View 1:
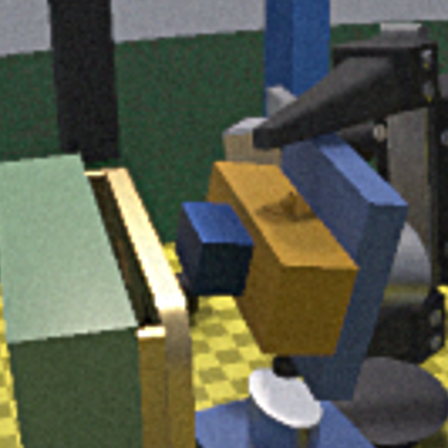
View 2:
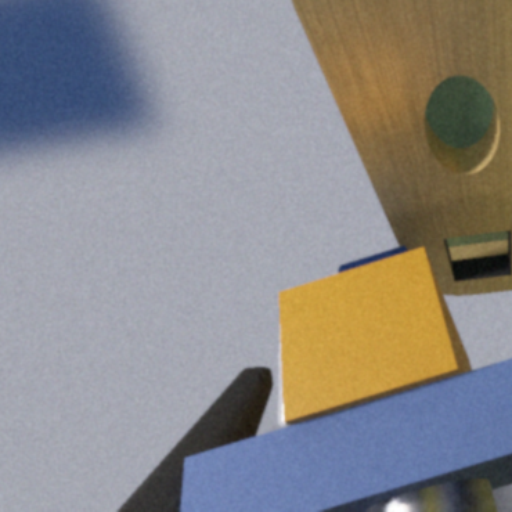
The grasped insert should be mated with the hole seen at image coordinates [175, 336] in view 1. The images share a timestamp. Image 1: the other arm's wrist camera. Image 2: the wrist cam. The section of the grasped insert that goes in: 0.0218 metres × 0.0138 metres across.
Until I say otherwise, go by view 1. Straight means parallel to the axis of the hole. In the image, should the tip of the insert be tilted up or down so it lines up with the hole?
down

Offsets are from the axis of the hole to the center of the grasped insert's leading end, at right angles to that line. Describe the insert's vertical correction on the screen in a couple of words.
Move it down

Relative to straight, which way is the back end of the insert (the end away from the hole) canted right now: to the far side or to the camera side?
Far side

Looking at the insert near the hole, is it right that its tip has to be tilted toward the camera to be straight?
No

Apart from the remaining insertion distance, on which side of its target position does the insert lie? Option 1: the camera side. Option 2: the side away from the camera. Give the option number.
1

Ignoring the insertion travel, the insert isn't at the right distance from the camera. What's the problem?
It's too close to the camera.

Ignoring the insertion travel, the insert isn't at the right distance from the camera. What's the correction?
Move it farther from the camera.
